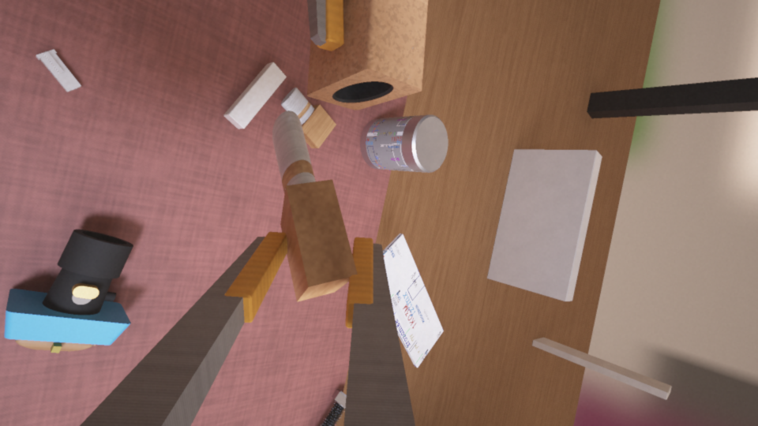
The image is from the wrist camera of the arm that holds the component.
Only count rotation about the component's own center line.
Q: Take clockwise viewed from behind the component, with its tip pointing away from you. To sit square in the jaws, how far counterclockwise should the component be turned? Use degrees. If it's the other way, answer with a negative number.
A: +14
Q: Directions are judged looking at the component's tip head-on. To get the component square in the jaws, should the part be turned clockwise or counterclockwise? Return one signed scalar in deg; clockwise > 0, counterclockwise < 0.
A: +14
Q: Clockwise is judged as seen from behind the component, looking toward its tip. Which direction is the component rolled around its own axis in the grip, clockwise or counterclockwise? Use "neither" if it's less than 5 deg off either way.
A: clockwise
